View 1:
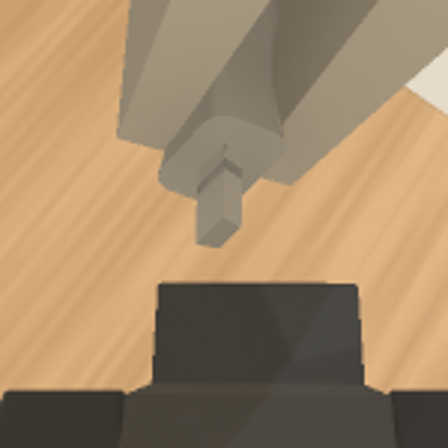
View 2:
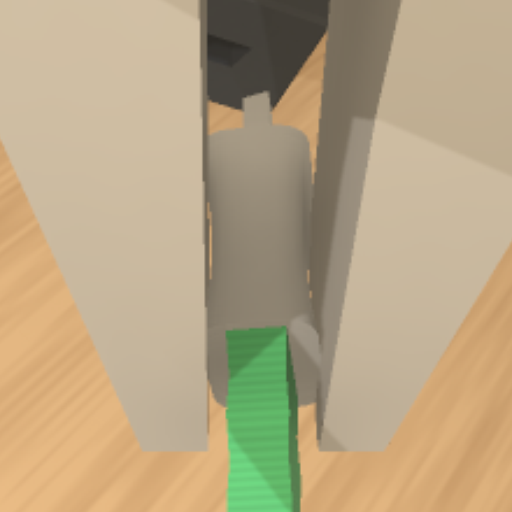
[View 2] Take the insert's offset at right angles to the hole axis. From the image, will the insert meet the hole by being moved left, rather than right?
Yes

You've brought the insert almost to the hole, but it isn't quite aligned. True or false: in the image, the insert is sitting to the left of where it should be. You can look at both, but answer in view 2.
False

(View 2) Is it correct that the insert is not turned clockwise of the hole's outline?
No

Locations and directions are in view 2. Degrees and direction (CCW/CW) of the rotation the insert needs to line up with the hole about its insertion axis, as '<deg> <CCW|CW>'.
59 CCW
